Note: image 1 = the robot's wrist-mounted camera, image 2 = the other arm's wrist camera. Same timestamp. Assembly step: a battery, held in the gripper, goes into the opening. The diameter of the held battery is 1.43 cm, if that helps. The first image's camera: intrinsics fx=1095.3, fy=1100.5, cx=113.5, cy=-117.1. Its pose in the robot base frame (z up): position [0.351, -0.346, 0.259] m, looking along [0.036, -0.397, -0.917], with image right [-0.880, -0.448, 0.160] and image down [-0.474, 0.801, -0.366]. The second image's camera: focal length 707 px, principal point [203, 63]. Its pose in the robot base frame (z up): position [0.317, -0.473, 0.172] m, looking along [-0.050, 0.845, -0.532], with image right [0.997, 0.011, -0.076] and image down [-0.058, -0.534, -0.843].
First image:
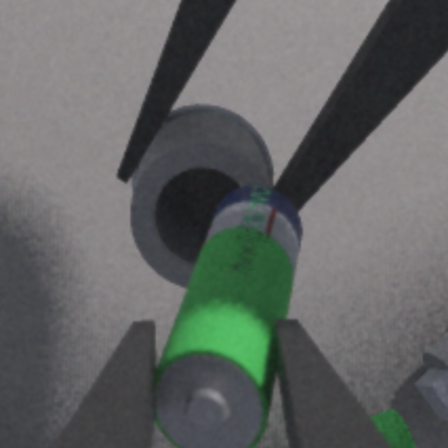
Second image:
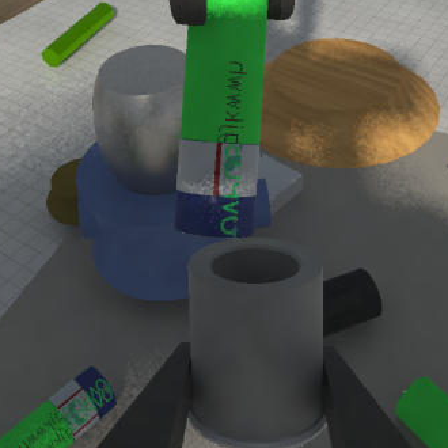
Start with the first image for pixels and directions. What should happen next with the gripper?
Swing the battery's rear end 11° right and 7° closer to the camera, pivoting on its tip. Shift the battery 9.0 mm left. Then slide it straight in.
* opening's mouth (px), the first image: [202, 216]
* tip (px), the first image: [258, 226]
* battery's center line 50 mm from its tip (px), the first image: [207, 407]
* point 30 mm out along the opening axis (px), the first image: [203, 276]
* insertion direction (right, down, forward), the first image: [0.08, 0.02, 1.00]
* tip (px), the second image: [213, 231]
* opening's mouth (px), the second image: [255, 262]
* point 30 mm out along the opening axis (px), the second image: [252, 104]
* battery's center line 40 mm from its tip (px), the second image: [228, 9]
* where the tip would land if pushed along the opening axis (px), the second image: [214, 274]
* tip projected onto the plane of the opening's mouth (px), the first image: [255, 212]
